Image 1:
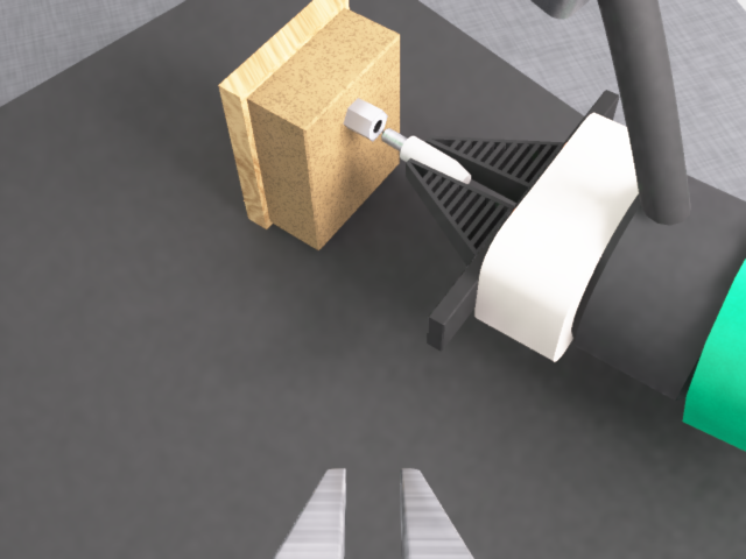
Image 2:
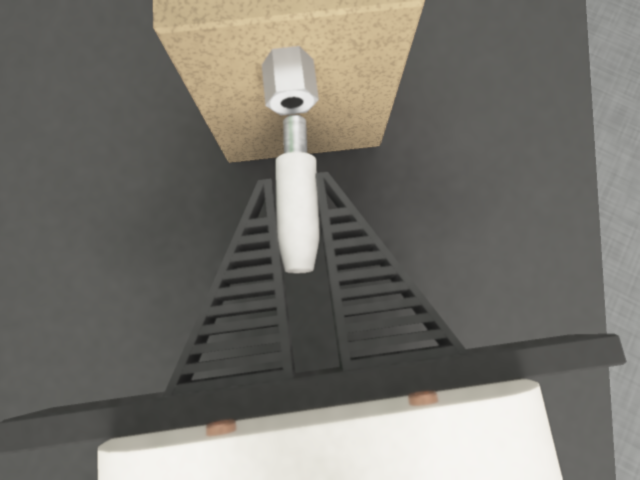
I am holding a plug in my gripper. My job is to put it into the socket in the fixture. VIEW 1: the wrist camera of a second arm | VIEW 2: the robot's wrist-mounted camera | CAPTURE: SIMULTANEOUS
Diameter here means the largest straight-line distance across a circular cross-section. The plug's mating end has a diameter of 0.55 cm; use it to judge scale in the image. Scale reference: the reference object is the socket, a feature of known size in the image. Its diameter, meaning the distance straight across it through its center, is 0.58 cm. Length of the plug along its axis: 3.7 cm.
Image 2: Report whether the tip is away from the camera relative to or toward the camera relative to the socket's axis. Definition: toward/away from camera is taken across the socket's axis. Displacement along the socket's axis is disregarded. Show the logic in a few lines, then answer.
Image 2: tip at (294, 118), socket at (292, 102)
Image 1: tip at (384, 133), socket at (377, 126)
Let g be the gap along the axis, d the offset away from image 2's camera, and s the offset to the right in image 2
s ≈ 0.1 mm
In image 2 it looks 3.8 mm out along the axis: 0.87 g + 0.5 d = 3.8
In image 1 it looks 1.3 mm across the axis (down is positive): 0.6 d - 0.8 s = 1.3
Solving: g = 3.0 mm, d = 2.3 mm
Answer: away
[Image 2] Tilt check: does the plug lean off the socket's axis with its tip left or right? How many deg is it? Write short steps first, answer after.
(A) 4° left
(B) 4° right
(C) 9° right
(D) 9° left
Tip at (294, 118)
30 mm back along its center line: (298, 239)
If it were straight, that would be at (307, 239)
The difference has a component of 9.5 px left
At about 4.45 px/mm, that's 9.5 / 4.45 = 2.1 mm
Its tail end leans asin(2.1 / 30) = 4° that way, so its tip points right
Answer: B
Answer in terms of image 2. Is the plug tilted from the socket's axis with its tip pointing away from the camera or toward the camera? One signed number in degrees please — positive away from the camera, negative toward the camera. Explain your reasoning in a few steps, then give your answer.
If it were straight, the plug would be seen about 62° from end-on
It's seen about 61° from end-on
Its tail end leans 62 - 61 = 1° toward the camera, so its tip points away from the camera
Answer: 1
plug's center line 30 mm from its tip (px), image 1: (449, 172)
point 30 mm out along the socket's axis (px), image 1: (446, 162)
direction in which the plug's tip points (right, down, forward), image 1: [-0.76, -0.52, 0.38]
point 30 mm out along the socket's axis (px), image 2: (305, 224)
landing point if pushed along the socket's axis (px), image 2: (293, 107)
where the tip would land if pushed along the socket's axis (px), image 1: (377, 130)
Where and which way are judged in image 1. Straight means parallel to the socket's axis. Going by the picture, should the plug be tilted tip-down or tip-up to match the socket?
tip-down
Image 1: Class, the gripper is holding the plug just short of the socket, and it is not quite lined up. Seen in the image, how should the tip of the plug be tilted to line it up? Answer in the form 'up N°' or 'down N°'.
down 3°
